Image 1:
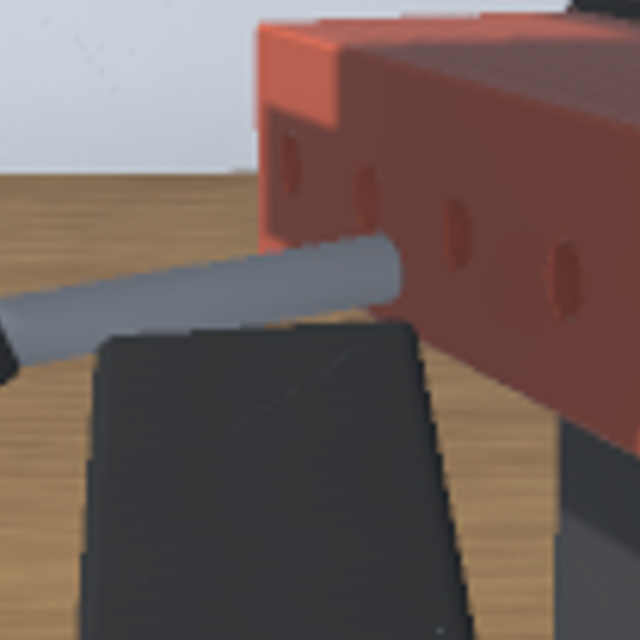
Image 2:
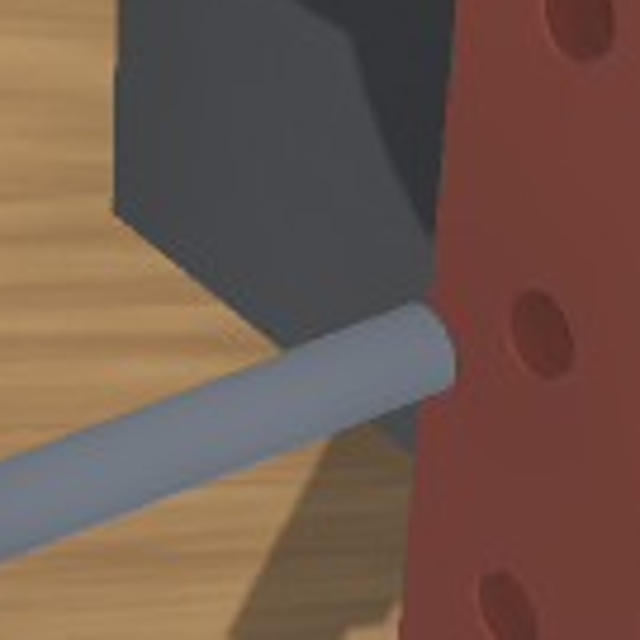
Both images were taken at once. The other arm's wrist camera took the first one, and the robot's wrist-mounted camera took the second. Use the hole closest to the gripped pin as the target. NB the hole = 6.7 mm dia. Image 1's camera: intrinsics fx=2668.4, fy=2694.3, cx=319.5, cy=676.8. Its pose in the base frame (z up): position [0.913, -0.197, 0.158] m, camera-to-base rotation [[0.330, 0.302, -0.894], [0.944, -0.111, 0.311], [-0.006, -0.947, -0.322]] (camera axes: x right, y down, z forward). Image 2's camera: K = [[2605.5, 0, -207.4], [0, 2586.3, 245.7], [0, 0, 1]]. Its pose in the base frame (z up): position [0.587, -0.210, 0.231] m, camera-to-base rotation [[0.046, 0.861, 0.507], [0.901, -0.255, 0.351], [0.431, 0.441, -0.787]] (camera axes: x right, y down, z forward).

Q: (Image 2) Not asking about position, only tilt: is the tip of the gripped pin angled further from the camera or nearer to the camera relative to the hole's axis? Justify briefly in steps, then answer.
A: If it were straight, the gripped pin would be seen about 57° from end-on
It's seen about 64° from end-on
Its tail end leans 64 - 57 = 7° further from the camera, so its tip points nearer to the camera
Answer: nearer
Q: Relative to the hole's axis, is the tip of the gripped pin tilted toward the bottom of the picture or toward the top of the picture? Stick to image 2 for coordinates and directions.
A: up
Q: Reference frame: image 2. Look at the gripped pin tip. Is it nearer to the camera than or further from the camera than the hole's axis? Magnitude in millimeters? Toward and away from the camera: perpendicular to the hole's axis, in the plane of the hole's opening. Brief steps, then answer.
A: Image 2: tip at (433, 344), hole at (537, 336)
Image 1: tip at (388, 267), hole at (456, 235)
Let g be the gap along the axis, d the offset away from image 2's camera, and s the offset downward in image 2
s ≈ -1.6 mm
In image 2 it looks 6.6 mm out along the axis: 0.82 g + 0.58 d = 6.6
In image 1 it looks 2.5 mm across the axis (down is positive): 0.87 d - 0.5 s = 2.5
Solving: g = 6.7 mm, d = 2.0 mm
Answer: 2.0 mm further
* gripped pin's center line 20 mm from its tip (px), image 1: (189, 301)
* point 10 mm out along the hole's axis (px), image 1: (354, 241)
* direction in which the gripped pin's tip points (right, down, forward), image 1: [0.90, -0.21, 0.39]
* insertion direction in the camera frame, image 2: [0.90, -0.26, 0.35]
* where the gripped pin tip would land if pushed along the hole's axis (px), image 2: (512, 318)
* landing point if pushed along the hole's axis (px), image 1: (455, 262)
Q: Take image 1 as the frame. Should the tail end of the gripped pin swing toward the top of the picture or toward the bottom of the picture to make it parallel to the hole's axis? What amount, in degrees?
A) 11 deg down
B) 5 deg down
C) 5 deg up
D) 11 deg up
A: C
